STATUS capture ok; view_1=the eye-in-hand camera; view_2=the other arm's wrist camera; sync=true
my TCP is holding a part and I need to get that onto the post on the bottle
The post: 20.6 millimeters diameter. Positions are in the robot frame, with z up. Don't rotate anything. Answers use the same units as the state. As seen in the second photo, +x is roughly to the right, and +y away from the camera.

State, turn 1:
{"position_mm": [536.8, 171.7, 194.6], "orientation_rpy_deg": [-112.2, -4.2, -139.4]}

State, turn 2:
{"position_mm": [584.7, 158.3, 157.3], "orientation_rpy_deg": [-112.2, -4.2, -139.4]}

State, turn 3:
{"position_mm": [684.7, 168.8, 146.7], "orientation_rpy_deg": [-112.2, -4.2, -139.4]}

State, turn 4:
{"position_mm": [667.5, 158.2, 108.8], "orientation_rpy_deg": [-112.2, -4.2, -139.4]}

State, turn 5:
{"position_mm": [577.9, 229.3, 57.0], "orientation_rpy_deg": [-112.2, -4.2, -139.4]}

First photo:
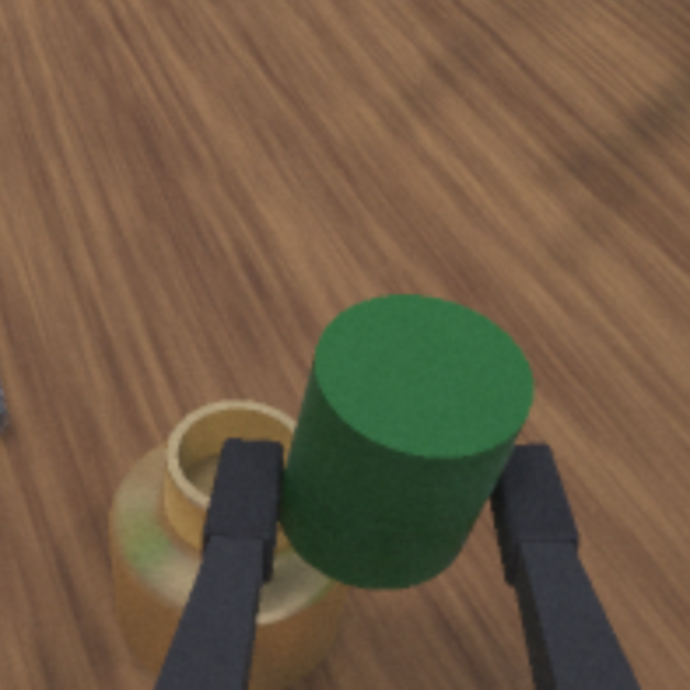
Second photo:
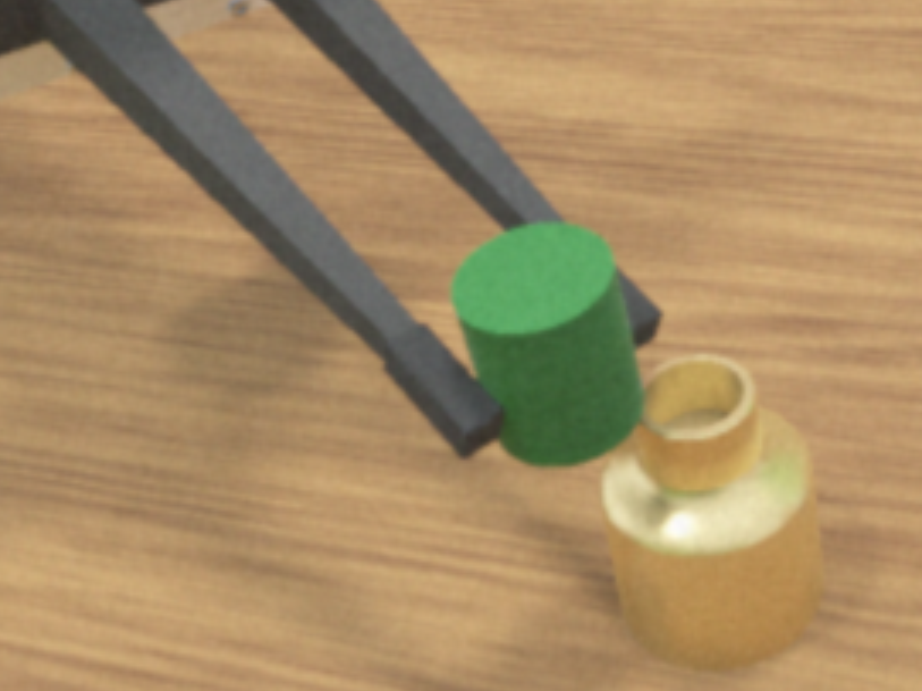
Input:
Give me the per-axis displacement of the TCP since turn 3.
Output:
[-106.8, 60.5, -89.7]
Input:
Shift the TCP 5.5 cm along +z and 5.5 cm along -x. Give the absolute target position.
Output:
[522.9, 229.3, 112.0]
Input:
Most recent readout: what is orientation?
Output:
[-112.2, -4.2, -139.4]
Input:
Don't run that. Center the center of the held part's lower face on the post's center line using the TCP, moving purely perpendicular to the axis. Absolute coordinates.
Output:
[597.9, 233.1, 57.0]
